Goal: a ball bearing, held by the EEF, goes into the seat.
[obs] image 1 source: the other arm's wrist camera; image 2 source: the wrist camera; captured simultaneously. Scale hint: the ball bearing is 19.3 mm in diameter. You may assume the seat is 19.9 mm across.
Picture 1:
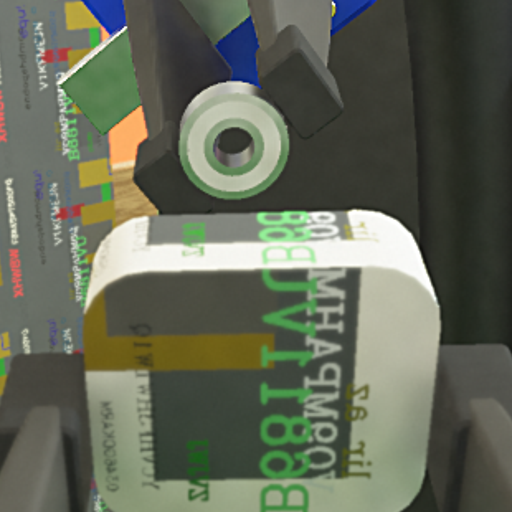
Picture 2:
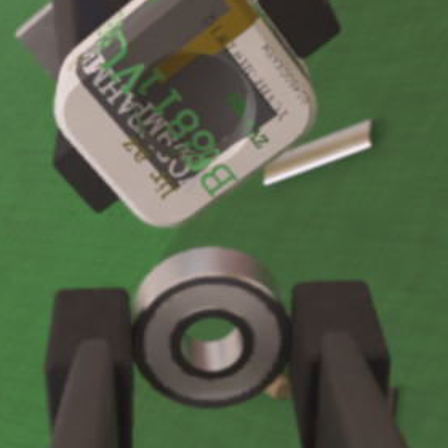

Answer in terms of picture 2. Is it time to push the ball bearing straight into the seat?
Yes. It's lined up and straight, so guide it straight in.

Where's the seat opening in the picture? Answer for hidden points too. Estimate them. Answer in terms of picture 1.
(245, 341)

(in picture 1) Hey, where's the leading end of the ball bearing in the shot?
(233, 147)

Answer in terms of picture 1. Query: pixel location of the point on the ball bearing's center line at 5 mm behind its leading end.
(232, 137)

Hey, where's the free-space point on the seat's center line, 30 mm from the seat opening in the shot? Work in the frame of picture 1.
(239, 241)

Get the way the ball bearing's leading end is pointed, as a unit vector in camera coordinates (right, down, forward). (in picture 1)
[-0.02, 0.57, -0.82]

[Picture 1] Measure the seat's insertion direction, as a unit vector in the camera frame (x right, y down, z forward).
[-0.03, 0.56, -0.83]

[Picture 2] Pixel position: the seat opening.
(192, 111)

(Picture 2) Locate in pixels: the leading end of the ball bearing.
(209, 317)

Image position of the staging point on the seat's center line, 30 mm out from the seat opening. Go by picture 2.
(198, 184)

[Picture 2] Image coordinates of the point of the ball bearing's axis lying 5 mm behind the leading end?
(211, 338)

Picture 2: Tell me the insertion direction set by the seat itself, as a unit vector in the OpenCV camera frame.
[0.01, -0.58, 0.82]

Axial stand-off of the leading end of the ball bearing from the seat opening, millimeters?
69.3 mm

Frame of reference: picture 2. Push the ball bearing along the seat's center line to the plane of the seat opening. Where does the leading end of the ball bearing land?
(192, 111)

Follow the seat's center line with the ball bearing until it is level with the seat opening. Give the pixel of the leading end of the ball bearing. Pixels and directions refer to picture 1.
(245, 341)
